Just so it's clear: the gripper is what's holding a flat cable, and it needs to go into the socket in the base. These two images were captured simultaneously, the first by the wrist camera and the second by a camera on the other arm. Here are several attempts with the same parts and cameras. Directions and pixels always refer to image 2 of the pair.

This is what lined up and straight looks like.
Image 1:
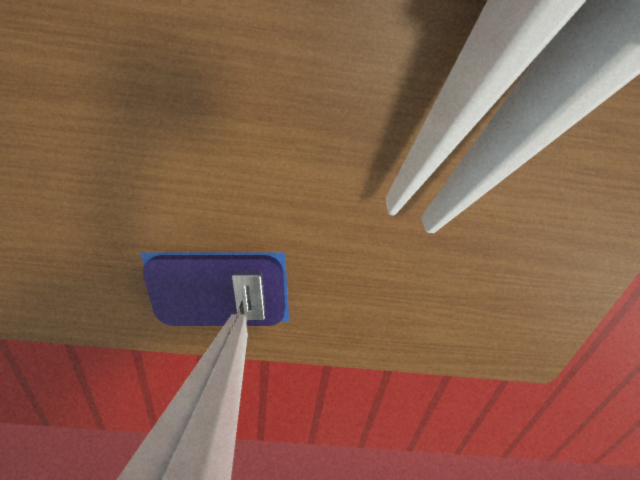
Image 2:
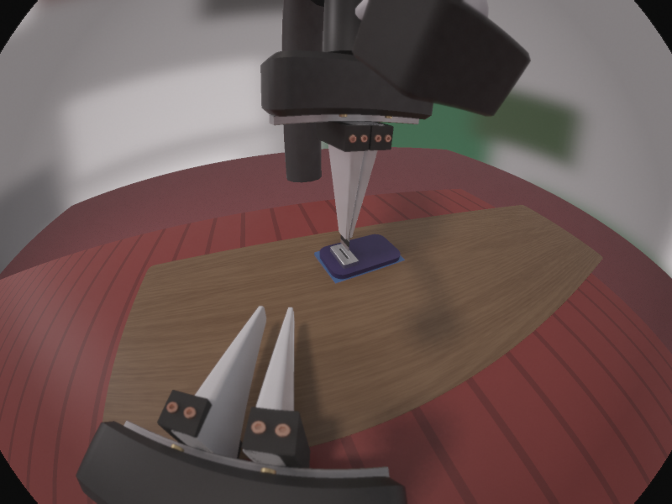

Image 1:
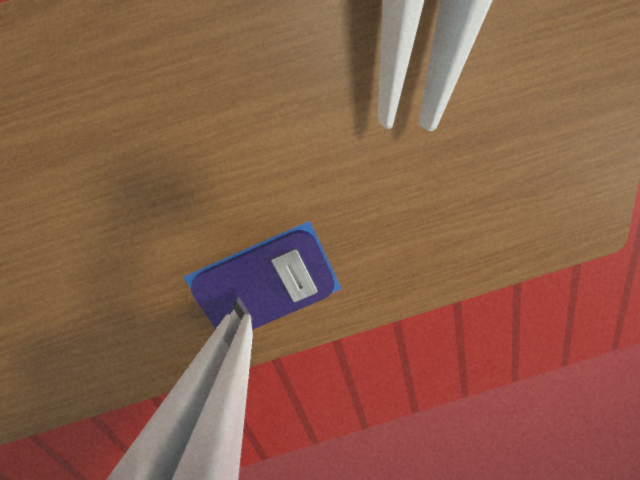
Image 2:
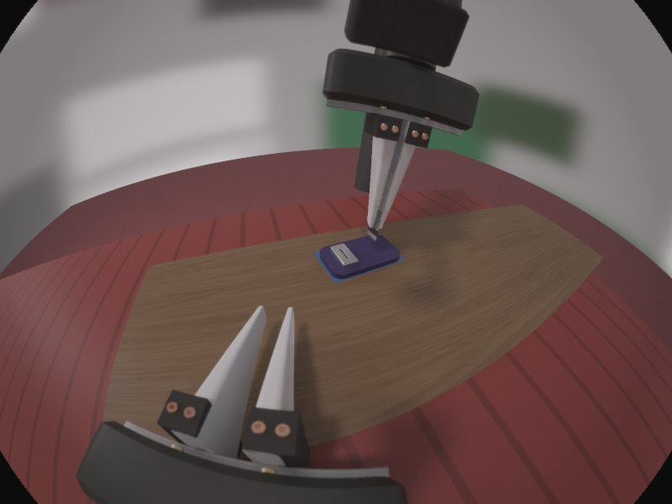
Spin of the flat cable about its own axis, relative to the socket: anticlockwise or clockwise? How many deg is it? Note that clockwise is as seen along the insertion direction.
0°
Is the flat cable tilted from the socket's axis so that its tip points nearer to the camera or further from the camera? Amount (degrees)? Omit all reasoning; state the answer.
6° nearer
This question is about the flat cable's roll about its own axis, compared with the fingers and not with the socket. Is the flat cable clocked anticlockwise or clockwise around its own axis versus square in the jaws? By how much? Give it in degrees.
23° anticlockwise
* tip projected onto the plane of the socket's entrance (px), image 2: (370, 246)
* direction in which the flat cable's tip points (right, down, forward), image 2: [-0.14, 0.83, 0.54]

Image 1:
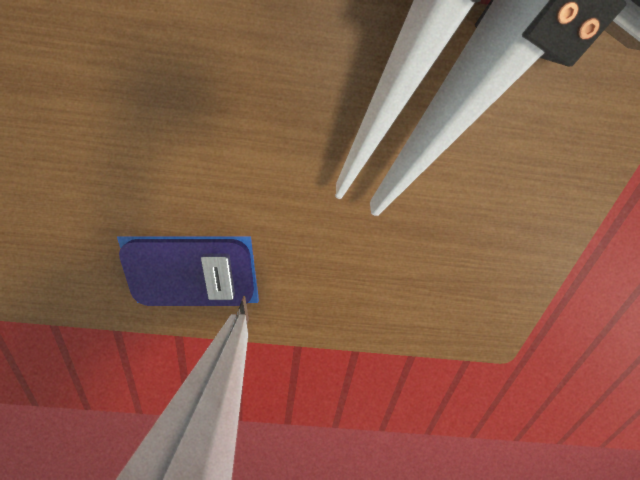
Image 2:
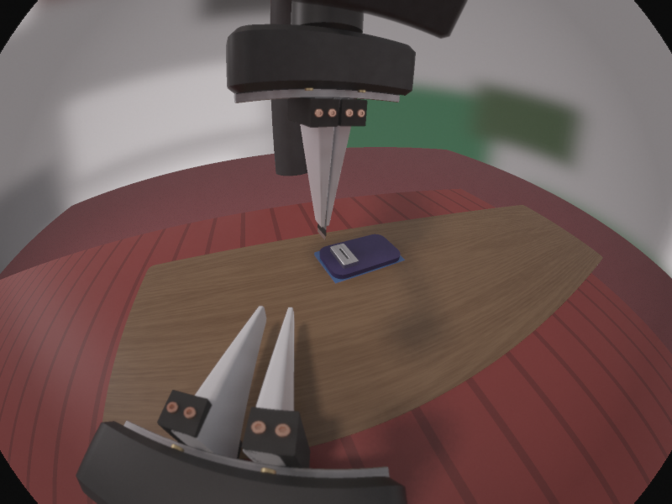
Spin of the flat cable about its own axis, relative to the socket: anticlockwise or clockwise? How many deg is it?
2° anticlockwise
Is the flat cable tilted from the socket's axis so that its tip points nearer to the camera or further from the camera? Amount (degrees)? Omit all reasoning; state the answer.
1° nearer
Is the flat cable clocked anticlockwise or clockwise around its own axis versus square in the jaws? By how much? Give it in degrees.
2° anticlockwise
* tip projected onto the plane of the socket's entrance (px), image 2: (321, 258)
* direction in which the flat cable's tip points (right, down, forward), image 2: [-0.05, 0.80, 0.59]
